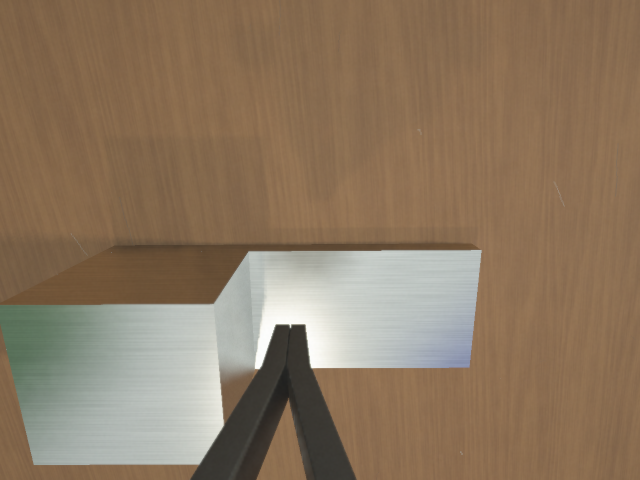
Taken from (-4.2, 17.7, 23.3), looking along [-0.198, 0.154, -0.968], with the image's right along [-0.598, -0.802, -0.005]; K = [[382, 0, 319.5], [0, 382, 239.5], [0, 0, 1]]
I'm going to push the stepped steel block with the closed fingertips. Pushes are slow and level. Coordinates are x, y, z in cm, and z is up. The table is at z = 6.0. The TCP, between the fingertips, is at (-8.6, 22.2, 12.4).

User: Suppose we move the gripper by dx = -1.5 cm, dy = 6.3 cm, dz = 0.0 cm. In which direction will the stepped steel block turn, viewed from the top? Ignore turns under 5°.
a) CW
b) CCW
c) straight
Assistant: a

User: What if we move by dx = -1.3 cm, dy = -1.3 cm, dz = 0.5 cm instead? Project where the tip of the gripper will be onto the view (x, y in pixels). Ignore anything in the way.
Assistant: (349, 357)

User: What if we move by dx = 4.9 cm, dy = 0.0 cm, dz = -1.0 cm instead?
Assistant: (200, 214)

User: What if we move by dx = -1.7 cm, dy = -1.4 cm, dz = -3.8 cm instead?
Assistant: (349, 306)
